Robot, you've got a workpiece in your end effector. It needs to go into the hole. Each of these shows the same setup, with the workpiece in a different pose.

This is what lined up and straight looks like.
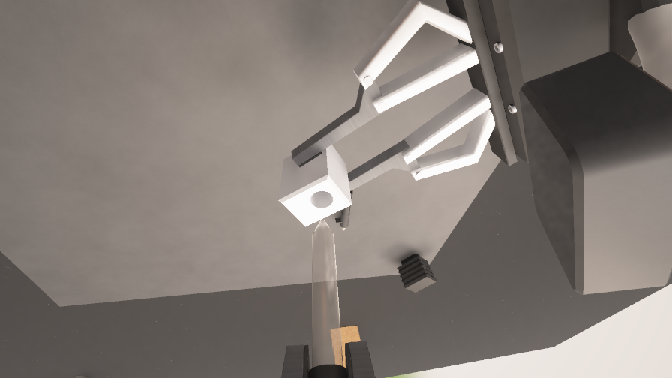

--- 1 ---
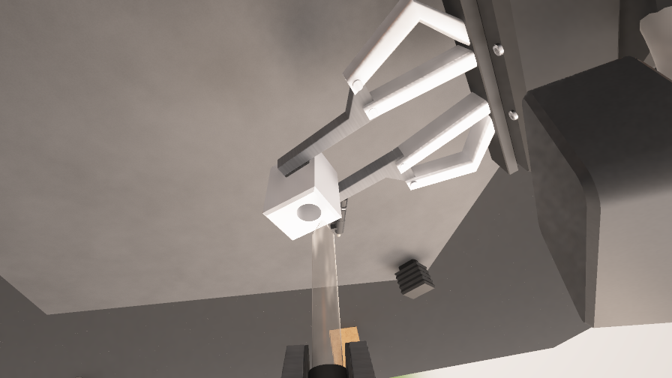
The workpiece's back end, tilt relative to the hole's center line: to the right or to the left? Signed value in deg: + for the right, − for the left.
0
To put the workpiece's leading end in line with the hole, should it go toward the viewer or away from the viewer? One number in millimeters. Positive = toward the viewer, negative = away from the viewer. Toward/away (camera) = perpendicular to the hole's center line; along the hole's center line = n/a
2.1
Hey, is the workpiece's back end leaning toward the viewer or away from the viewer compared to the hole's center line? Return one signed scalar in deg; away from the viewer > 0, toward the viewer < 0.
0
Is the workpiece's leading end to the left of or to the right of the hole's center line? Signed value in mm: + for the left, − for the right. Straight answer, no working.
-6.5
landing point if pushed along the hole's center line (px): (322, 215)
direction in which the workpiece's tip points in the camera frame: [-0.06, -0.64, 0.77]

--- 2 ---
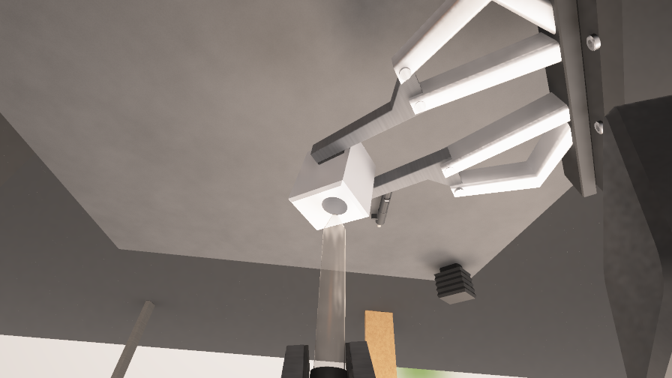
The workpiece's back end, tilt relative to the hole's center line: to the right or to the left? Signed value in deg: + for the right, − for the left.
9
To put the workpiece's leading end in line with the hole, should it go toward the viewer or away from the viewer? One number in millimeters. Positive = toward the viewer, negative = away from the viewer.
5.6
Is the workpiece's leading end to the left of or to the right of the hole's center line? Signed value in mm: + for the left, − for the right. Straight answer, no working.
-1.2
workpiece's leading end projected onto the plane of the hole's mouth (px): (335, 214)
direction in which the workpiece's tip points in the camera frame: [0.03, -0.70, 0.71]

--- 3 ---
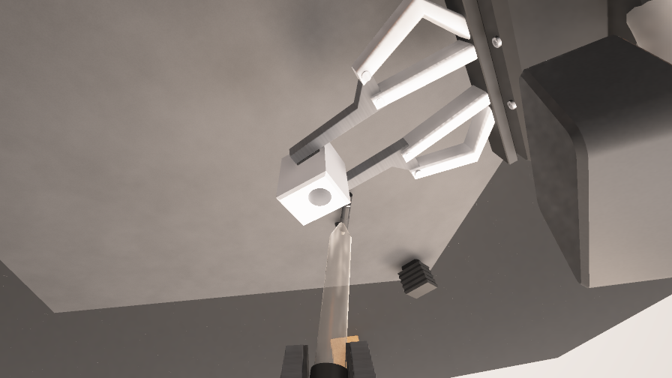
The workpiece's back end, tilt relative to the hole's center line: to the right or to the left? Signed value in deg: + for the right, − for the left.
-8
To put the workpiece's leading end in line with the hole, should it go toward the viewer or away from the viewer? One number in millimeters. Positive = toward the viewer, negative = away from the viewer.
5.2
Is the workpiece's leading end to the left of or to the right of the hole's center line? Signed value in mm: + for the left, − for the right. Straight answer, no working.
-9.8
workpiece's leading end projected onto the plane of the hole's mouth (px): (339, 203)
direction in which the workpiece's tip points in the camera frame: [0.07, -0.62, 0.78]

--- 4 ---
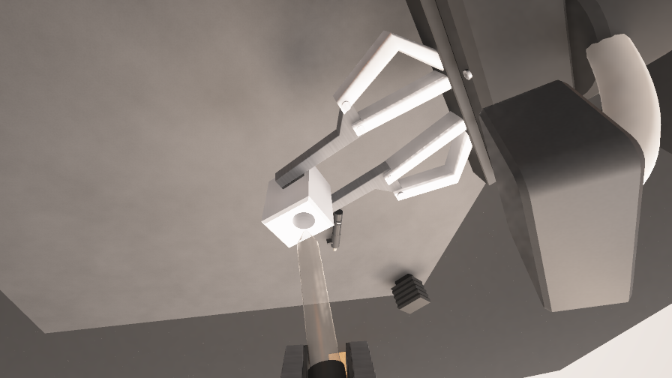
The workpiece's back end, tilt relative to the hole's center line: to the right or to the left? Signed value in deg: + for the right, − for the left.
6
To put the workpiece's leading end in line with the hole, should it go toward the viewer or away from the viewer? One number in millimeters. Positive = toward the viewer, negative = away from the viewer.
-3.4
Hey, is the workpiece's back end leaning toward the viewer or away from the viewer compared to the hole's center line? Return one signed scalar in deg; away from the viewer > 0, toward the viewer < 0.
-3
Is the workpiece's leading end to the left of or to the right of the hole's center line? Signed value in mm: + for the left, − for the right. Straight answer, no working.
-1.0
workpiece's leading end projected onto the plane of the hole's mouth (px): (305, 215)
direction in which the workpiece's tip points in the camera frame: [-0.18, -0.55, 0.82]

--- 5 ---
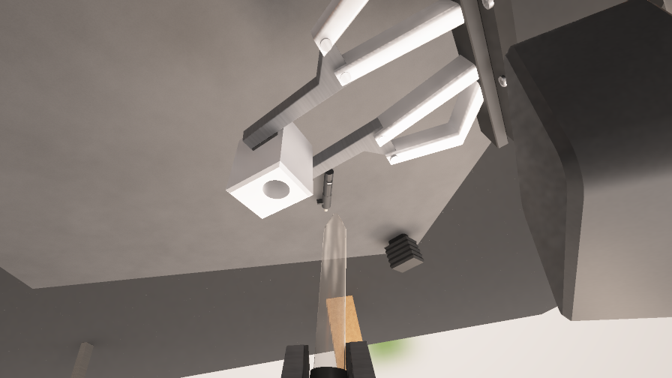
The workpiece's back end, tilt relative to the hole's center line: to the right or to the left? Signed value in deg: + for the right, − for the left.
-5
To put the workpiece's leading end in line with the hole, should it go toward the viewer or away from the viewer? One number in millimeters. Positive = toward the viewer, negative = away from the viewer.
11.4
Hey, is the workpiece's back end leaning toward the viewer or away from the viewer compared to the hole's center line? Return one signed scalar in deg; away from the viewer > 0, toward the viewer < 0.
0
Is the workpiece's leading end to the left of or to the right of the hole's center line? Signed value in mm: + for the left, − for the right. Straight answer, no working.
-26.9
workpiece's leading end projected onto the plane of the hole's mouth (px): (335, 207)
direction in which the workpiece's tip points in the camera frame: [0.03, -0.70, 0.71]

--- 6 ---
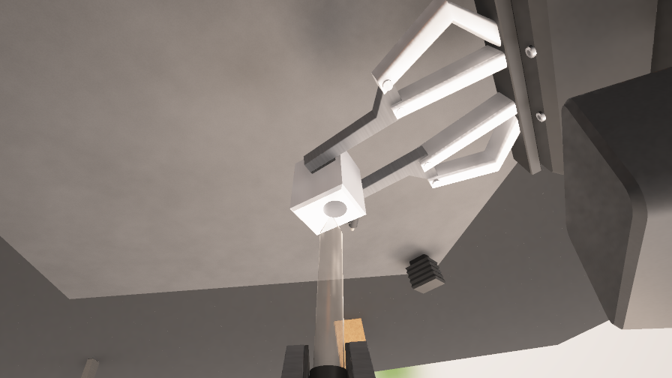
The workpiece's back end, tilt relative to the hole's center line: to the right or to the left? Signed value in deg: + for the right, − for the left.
-2
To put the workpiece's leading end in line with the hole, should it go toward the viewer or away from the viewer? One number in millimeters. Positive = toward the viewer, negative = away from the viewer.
-1.2
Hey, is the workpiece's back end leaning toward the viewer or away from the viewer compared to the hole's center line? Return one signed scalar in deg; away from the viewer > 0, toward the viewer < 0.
1
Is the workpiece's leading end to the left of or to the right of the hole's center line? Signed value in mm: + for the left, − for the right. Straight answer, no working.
1.9
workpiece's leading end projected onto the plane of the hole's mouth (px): (331, 207)
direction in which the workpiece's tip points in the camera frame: [0.00, -0.67, 0.74]

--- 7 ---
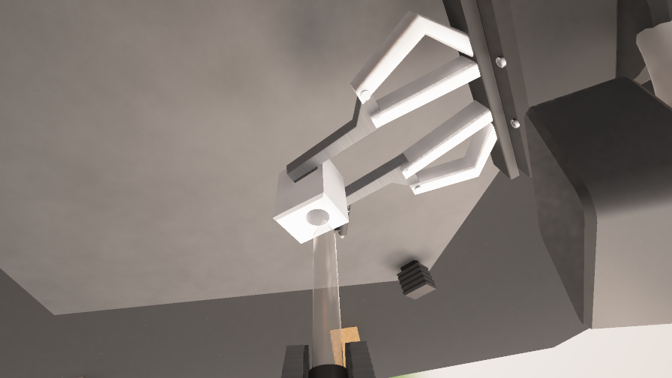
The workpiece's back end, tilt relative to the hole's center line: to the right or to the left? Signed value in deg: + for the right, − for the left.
-1
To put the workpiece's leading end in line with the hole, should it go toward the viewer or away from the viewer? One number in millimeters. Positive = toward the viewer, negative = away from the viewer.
-3.3
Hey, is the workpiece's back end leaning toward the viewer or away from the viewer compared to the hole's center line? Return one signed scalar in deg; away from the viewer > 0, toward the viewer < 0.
0
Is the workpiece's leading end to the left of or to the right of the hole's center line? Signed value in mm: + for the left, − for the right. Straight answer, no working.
-3.0
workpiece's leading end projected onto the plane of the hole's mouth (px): (323, 212)
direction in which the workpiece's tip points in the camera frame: [-0.05, -0.64, 0.76]
